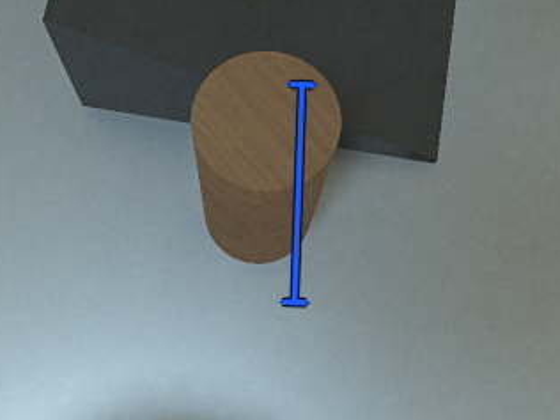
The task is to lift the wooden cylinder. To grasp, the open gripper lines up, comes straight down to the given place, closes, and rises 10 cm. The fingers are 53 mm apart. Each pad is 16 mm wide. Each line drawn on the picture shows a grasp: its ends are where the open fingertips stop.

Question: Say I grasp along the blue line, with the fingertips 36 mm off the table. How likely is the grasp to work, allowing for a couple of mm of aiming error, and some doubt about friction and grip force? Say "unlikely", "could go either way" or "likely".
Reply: likely
